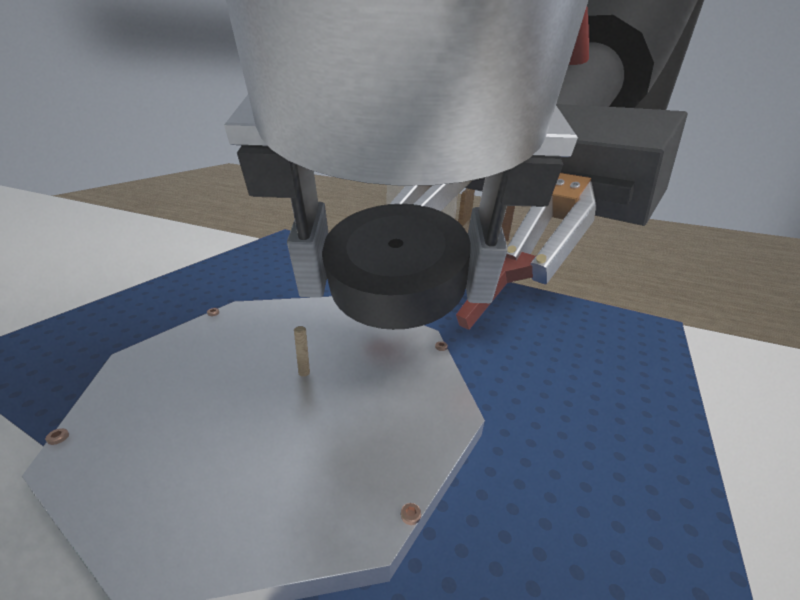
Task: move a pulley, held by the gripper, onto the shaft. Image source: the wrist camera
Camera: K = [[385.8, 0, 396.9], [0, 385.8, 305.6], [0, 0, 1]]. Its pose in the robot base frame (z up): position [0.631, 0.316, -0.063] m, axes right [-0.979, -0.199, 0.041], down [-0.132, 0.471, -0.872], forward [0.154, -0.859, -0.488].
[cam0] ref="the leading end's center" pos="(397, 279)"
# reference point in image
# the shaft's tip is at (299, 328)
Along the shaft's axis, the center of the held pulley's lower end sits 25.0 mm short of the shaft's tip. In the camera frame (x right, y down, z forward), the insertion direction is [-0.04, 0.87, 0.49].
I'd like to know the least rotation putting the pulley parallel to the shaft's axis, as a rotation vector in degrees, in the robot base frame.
[18, -1, 0]
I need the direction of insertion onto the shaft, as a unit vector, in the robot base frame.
[0.00, 0.00, -1.00]
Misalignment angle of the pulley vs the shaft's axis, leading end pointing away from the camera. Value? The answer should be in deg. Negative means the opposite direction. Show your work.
If it were straight, the pulley would be seen about 65° from end-on
It's seen about 48° from end-on
Its back end leans 65 - 48 = 17° closer to the camera, so its leading end points farther from the camera
Answer: +17
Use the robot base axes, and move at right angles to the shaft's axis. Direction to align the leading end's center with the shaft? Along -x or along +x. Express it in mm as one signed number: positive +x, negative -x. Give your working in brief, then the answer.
Move right ≈ -41.0 mm, along [-0.95, -0.32, 0.00]
Move farther from the camera ≈ 4.8 mm, along [0.32, -0.95, 0.00]
x: -41.0 × -0.95 + 4.8 × 0.32 = 40.5 mm
Answer: +40.5
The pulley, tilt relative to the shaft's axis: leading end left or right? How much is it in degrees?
7 deg right
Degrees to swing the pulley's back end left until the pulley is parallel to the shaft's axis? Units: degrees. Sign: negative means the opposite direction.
-7
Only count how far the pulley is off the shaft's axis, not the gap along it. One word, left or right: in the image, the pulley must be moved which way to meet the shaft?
left
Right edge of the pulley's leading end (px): (464, 271)
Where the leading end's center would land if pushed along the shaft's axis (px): (395, 331)
